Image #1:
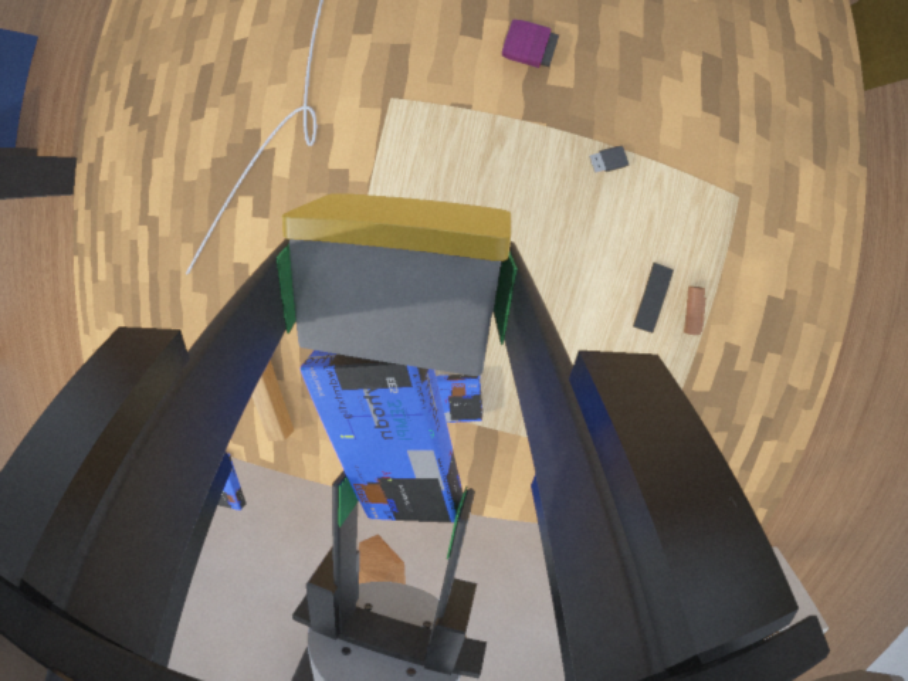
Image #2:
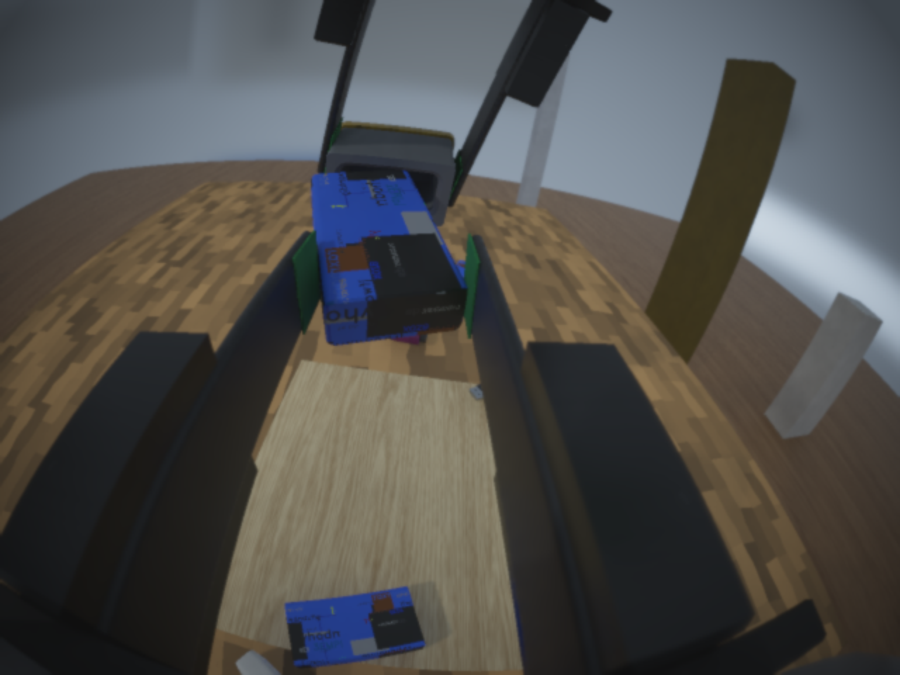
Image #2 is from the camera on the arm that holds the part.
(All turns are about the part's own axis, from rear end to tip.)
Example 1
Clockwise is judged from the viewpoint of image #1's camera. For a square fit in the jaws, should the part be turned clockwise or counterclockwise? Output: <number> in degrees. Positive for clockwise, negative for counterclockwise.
5
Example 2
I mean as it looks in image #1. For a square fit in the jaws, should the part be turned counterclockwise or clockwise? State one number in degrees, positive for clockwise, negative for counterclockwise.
5
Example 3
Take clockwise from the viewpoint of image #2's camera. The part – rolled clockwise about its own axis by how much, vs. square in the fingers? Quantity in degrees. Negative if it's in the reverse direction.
5
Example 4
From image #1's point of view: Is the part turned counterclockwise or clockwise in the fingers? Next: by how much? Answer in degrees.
Counterclockwise, 5°
